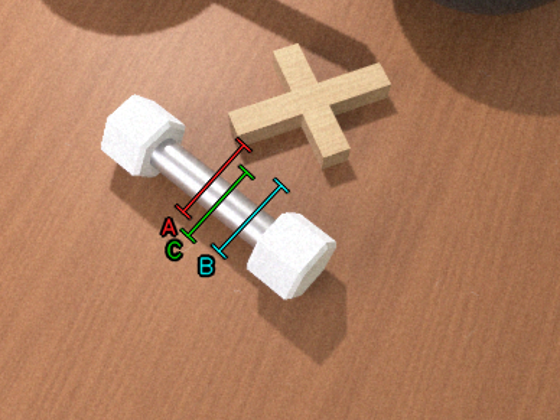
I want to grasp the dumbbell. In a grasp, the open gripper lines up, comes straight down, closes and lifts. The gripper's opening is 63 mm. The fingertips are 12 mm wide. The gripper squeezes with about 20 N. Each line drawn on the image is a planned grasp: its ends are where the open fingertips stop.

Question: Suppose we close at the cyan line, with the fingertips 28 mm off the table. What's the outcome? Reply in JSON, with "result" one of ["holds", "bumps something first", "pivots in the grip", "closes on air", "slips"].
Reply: {"result": "slips"}
